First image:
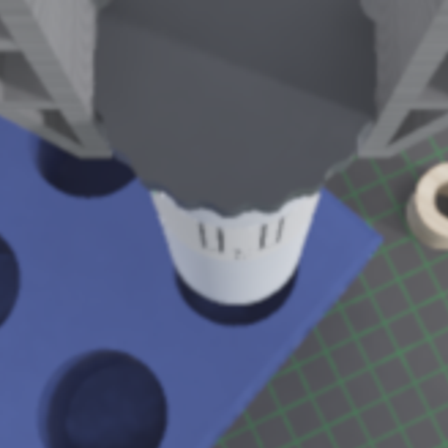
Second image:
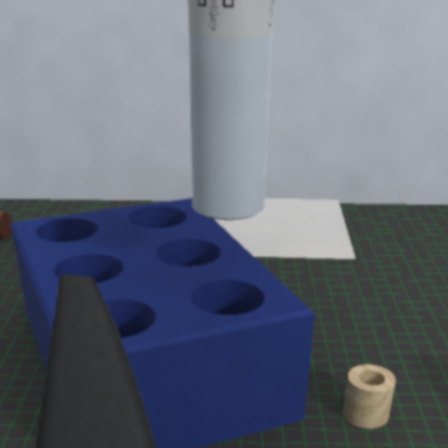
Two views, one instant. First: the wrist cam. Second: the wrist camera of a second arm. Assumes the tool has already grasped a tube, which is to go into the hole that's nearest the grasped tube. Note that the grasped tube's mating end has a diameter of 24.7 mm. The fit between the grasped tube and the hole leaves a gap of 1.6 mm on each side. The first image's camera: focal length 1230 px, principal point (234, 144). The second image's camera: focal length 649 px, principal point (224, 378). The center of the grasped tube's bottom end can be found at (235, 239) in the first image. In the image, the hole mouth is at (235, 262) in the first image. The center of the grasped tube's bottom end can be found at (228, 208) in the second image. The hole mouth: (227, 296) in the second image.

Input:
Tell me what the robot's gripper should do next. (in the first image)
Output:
It's lined up and straight, so push it straight in.
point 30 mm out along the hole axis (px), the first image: (235, 239)
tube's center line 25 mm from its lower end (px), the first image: (235, 214)
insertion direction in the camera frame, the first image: [0.00, 0.24, 0.97]
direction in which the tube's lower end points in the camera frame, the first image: [0.00, 0.24, 0.97]
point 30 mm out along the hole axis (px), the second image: (229, 220)
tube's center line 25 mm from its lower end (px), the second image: (229, 132)
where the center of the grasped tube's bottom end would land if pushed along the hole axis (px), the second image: (227, 297)
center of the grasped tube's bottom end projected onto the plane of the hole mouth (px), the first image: (235, 266)
